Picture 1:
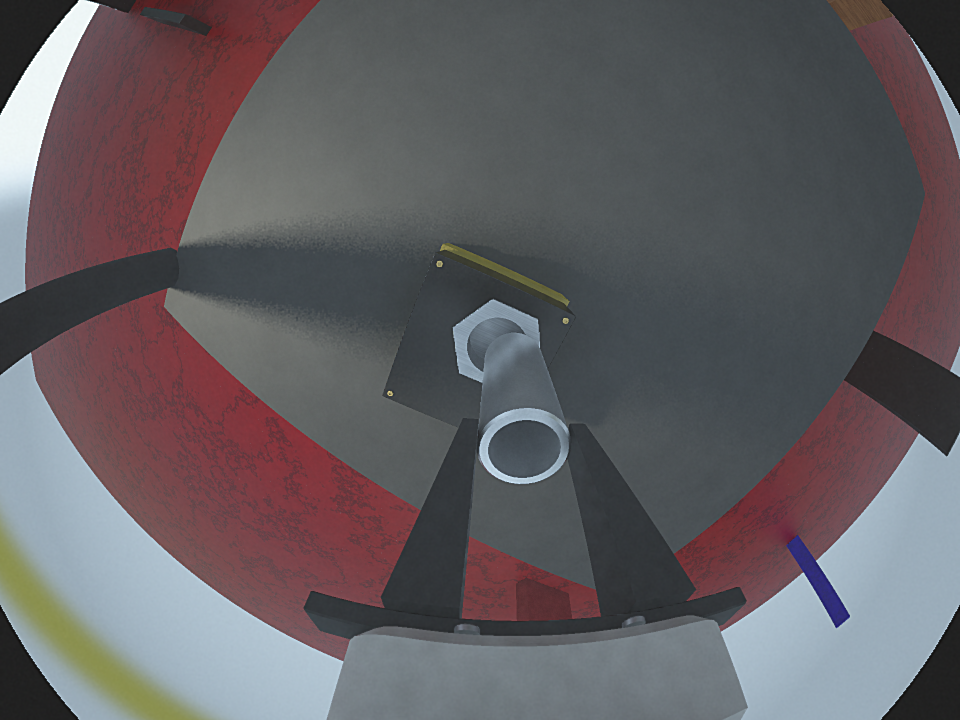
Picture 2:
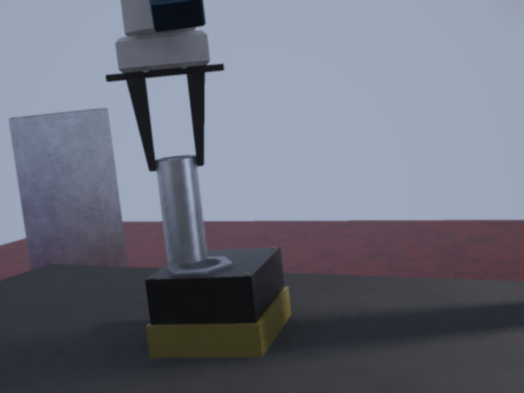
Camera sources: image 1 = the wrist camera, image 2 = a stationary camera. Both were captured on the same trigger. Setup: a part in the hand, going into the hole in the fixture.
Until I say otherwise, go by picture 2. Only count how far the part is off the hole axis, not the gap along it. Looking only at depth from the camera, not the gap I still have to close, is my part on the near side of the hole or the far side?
It's on the far side.
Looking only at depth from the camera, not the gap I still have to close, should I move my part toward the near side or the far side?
Toward the near side.
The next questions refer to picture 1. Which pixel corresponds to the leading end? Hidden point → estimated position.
(513, 360)
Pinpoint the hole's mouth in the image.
(497, 347)
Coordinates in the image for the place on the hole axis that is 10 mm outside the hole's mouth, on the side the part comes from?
(497, 352)
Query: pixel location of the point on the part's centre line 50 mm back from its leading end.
(518, 396)
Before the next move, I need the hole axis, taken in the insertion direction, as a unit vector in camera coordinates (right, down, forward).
[0.05, -0.37, 0.93]
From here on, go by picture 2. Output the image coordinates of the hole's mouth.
(199, 263)
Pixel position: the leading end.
(187, 259)
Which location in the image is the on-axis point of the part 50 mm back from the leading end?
(181, 207)
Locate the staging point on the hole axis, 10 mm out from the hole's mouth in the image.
(198, 253)
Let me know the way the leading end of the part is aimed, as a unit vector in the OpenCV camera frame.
[0.10, 0.99, 0.14]
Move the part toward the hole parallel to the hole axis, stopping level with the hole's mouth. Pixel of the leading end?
(188, 263)
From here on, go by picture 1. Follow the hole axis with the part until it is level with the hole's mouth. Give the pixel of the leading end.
(513, 357)
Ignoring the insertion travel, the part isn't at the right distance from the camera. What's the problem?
It's too far from the camera.
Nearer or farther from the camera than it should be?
farther
